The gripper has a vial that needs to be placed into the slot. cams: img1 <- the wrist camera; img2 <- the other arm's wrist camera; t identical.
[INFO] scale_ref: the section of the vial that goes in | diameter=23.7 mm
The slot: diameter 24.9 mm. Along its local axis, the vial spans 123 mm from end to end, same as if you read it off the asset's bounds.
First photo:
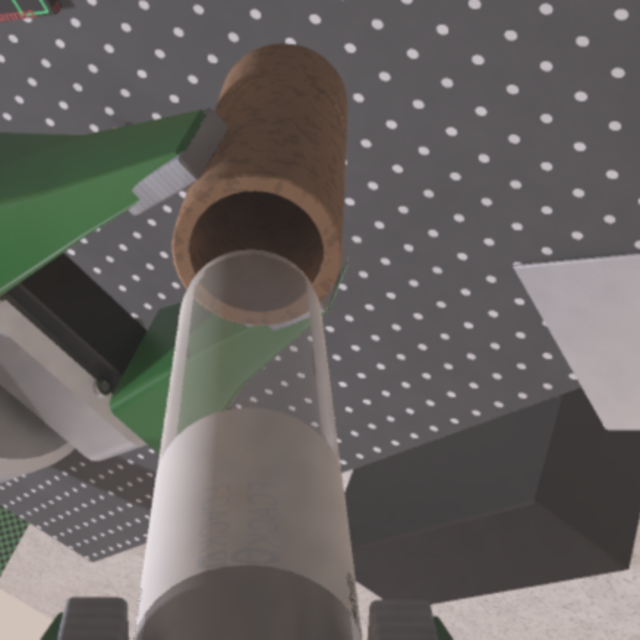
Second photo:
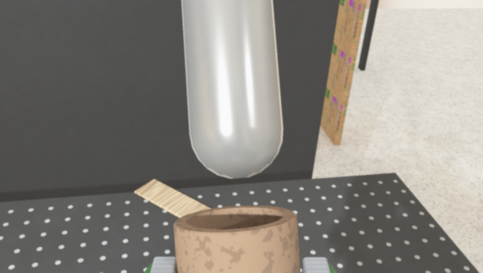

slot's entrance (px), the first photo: x=256, y=253
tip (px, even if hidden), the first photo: x=251, y=291
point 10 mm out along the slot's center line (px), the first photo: x=251, y=278
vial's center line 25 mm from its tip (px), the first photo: x=250, y=357
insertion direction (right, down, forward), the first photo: [0.09, -0.47, 0.88]
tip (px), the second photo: x=239, y=177
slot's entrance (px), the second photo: x=235, y=217
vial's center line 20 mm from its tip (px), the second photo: x=234, y=99
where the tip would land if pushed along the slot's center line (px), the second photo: x=242, y=218
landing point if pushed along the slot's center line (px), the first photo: x=255, y=265

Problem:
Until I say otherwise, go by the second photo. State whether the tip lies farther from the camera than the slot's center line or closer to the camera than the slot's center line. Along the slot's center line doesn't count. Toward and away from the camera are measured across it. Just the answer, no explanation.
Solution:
closer

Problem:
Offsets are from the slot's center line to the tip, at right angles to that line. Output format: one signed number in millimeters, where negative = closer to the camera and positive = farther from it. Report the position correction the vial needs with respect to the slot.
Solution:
1.7

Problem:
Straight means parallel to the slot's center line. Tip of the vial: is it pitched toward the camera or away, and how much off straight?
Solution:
Toward, 7°

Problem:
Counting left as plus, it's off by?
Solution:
-1.8 mm

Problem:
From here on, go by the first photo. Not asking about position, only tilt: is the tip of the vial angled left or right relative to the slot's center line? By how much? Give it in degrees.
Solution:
4° left

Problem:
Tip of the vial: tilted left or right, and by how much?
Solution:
Left by 4°
